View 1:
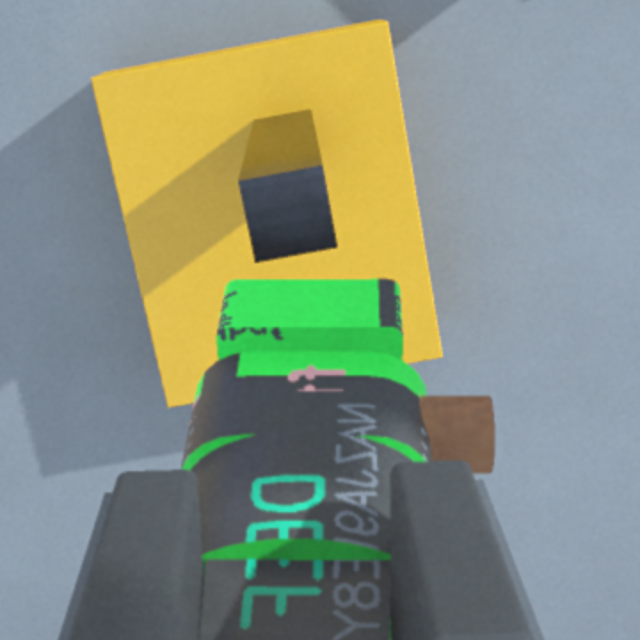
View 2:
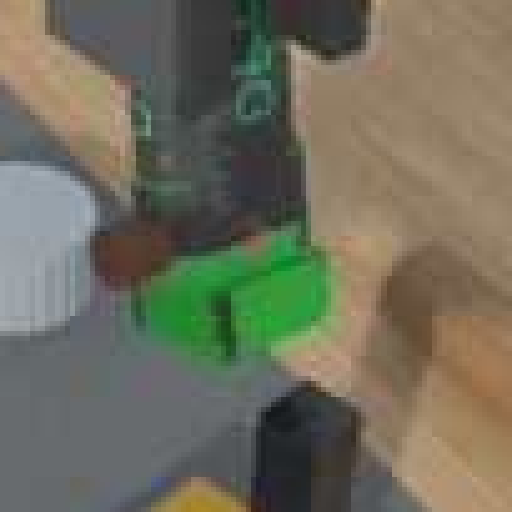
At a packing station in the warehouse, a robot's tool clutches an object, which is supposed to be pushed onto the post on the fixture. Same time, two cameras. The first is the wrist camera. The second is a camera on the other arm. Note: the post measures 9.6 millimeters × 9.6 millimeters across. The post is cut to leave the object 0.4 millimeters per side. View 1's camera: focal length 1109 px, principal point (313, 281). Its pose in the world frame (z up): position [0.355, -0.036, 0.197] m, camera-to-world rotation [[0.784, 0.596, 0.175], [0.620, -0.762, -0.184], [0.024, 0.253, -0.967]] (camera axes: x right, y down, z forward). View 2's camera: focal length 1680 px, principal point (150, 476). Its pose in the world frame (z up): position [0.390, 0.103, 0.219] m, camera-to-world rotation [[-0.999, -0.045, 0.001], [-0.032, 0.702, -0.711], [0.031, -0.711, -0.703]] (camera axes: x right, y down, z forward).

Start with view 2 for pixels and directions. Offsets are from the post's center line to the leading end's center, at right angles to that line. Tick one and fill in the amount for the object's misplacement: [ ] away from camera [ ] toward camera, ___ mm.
Away from camera, 8.0 mm
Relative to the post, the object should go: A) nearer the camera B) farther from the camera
A
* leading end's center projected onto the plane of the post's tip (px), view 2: (228, 362)
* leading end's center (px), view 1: (314, 349)
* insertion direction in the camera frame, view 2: [-0.03, 0.71, 0.70]
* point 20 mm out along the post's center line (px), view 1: (288, 256)
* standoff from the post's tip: 6.7 mm
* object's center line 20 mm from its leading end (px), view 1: (307, 474)
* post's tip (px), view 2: (311, 412)
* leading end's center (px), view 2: (232, 323)
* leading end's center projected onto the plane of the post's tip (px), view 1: (312, 330)
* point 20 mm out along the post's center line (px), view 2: (328, 288)
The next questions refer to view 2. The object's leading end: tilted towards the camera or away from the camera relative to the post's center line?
towards
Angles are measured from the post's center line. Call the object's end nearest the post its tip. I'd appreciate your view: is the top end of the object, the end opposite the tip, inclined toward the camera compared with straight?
No
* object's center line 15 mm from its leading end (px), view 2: (222, 211)
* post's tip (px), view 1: (288, 214)
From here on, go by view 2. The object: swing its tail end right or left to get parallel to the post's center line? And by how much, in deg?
10° right
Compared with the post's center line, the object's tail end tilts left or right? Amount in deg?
10° left
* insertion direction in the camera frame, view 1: [-0.02, -0.25, 0.97]
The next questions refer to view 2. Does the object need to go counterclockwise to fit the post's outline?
Yes
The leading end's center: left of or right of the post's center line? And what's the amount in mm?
11.3 mm left
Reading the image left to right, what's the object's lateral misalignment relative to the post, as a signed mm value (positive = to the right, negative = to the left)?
-11.3 mm
